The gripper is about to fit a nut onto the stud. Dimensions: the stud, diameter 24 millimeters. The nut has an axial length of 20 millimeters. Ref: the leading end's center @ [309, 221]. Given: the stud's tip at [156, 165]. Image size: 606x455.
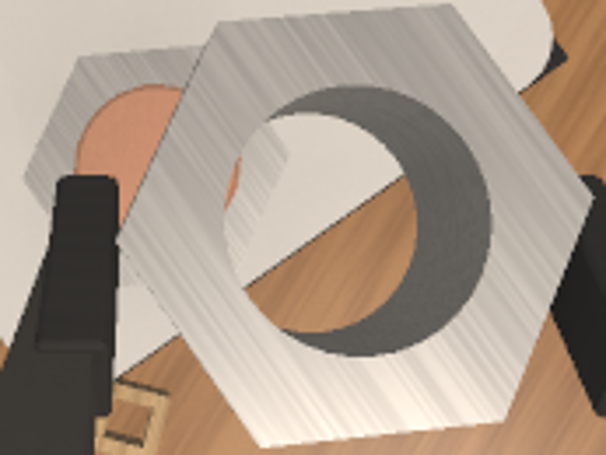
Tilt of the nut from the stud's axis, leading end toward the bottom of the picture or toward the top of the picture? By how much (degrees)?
Down, 4 degrees

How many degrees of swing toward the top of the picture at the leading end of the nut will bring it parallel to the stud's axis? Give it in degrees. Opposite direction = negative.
+4

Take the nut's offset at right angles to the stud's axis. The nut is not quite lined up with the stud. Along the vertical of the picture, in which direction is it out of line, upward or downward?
Downward

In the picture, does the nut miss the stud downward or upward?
It misses downward in the picture.

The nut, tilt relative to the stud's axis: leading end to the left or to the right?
Left

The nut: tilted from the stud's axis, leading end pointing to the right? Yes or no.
No
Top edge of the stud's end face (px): [156, 88]
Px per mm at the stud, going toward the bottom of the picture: 7.1
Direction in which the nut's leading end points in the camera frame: [-0.06, 0.10, 0.99]
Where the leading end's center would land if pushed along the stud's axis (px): [279, 211]
